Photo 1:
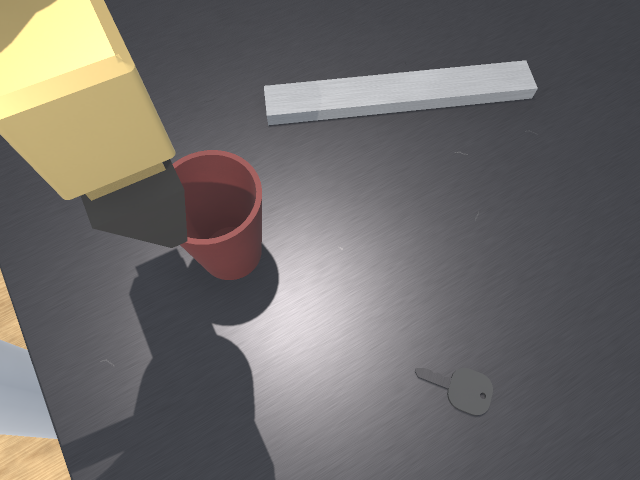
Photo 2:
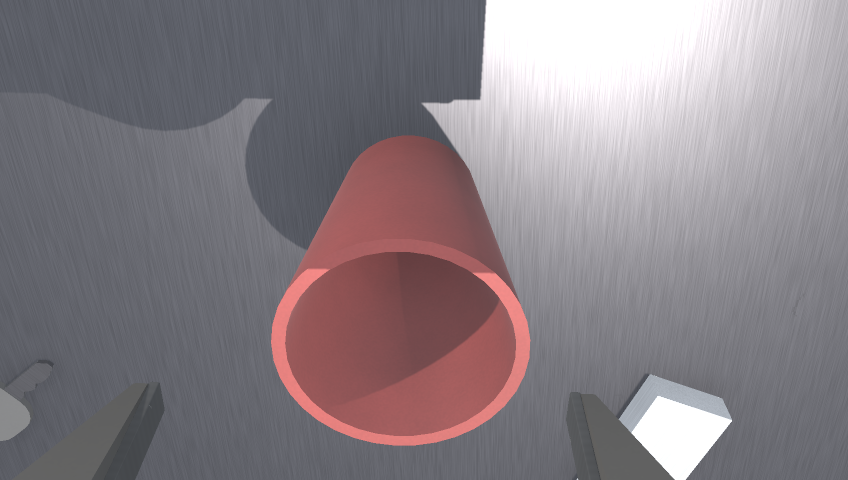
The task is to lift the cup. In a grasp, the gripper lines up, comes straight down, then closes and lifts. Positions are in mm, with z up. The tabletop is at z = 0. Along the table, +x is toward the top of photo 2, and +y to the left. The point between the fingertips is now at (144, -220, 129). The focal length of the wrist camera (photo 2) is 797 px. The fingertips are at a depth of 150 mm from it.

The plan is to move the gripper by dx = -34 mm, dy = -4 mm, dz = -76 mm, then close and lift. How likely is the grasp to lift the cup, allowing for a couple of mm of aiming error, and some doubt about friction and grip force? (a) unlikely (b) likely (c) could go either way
b
